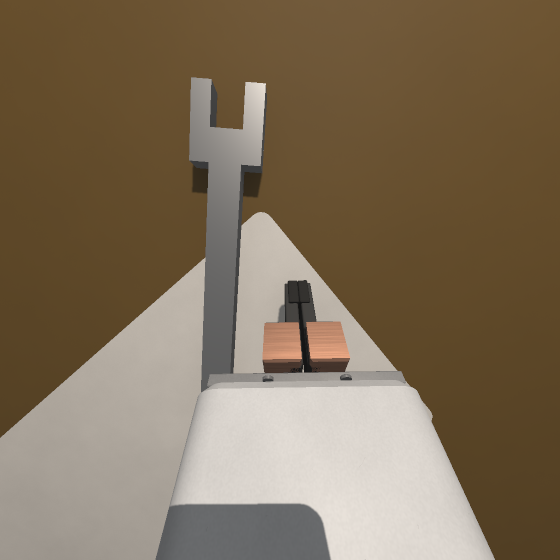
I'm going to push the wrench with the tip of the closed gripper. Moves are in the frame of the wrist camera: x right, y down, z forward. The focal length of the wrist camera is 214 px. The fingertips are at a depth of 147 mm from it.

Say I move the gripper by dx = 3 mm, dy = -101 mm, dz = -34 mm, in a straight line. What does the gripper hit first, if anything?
Nothing
